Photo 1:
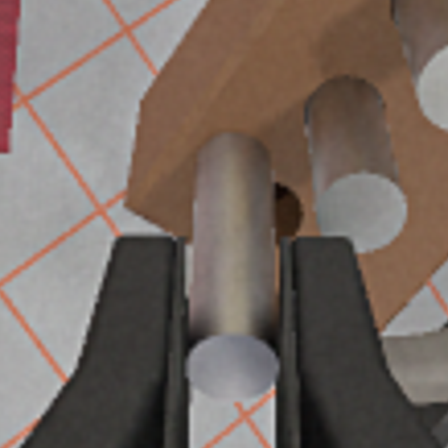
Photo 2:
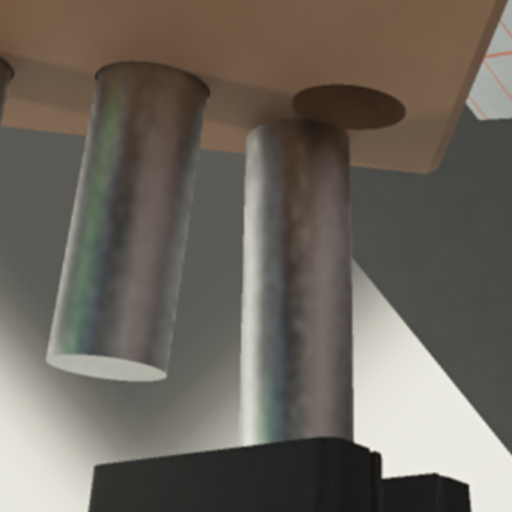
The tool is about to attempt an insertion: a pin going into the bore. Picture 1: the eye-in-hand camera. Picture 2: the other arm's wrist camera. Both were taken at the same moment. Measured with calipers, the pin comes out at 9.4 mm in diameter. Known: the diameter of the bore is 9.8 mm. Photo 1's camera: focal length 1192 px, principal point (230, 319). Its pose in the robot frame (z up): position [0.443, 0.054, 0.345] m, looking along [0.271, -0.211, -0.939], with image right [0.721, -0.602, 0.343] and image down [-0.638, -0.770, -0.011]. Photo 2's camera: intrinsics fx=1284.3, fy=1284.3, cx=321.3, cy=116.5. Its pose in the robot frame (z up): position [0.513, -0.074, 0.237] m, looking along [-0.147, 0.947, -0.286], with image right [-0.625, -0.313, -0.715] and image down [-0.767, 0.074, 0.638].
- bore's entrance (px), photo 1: (264, 215)
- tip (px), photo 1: (234, 165)
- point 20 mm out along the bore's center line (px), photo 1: (268, 302)
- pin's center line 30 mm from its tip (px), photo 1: (232, 327)
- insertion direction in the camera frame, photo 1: [0.01, -0.57, 0.82]
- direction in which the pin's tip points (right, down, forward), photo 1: [0.01, -0.66, 0.75]
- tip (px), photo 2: (298, 141)
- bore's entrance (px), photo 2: (348, 108)
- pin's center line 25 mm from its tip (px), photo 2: (296, 417)
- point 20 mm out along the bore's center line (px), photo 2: (326, 338)
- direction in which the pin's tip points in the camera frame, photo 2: [0.00, -0.90, 0.43]
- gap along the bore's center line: 0.7 mm
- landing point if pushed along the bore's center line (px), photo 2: (299, 134)
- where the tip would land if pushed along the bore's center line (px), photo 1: (234, 162)
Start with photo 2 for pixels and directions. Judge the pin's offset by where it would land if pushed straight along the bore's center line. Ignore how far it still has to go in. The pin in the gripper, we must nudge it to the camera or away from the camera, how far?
To the camera, 7.4 mm.
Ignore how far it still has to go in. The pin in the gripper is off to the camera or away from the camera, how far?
Away from the camera, 7.4 mm.
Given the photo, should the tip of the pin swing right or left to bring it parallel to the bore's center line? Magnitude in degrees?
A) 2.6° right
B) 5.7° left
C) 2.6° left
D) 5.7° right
D
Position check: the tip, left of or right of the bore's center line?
left
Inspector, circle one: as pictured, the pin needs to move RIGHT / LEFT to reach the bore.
Right
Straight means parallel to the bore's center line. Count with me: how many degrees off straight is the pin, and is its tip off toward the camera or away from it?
3.7 degrees, away from the camera.
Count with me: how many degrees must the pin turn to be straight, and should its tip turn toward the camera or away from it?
3.7 degrees, toward the camera.
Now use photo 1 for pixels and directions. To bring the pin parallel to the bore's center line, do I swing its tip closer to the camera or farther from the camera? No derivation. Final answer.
farther
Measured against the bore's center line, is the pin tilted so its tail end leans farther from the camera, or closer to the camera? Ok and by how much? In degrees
farther, 6.8°
